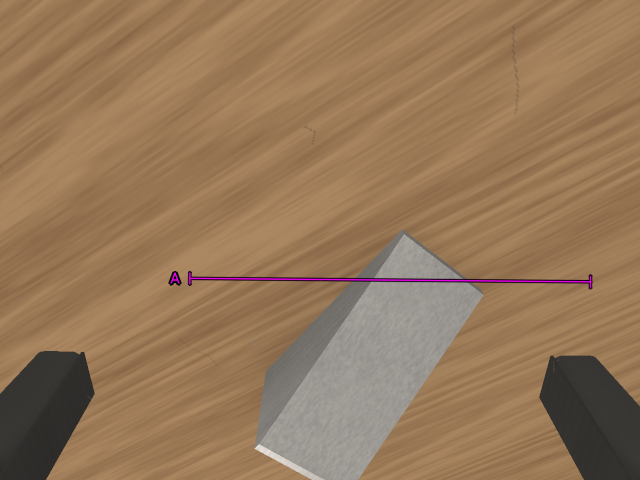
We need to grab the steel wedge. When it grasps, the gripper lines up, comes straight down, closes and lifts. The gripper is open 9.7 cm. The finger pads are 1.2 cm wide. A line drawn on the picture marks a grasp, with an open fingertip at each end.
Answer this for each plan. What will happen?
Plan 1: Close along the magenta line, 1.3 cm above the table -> The fingers miss it, and close on air.
